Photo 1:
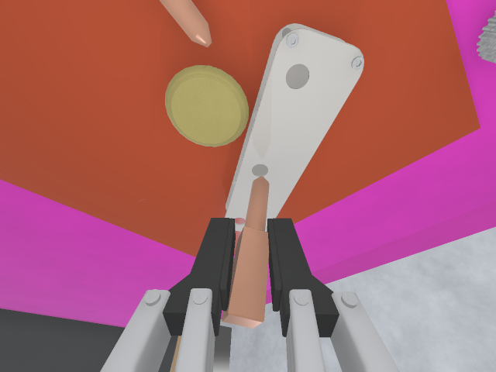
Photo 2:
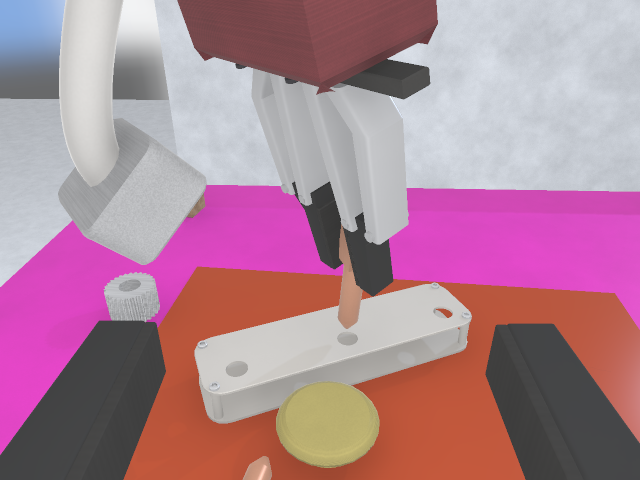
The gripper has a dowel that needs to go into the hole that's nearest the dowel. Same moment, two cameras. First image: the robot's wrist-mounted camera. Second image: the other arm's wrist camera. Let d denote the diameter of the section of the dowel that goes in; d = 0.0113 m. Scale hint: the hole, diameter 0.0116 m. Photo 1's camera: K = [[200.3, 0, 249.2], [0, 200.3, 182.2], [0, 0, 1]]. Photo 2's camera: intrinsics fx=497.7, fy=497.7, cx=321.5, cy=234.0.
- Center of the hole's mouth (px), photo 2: [347, 338]
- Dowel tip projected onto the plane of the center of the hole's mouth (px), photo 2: [346, 337]
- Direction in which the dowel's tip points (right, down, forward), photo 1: [0.14, -0.68, 0.72]
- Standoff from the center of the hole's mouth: 8 mm
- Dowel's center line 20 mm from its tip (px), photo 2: [350, 299]
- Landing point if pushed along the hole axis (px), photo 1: [261, 170]
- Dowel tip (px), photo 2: [346, 326]
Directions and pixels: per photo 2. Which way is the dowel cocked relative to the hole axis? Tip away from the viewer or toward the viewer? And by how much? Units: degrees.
5.6° away
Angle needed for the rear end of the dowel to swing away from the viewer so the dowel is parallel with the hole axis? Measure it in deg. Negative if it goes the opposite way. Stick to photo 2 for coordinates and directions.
+5.6
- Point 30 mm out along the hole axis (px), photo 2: [348, 294]
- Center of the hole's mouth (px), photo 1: [260, 170]
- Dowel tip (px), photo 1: [261, 177]
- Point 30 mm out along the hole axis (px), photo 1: [261, 202]
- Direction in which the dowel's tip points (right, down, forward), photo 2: [-0.07, 0.82, 0.57]
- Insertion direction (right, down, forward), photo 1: [0.01, -0.69, 0.73]
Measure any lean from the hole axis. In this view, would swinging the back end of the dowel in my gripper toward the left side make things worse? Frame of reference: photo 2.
No
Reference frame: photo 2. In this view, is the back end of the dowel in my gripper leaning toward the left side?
No
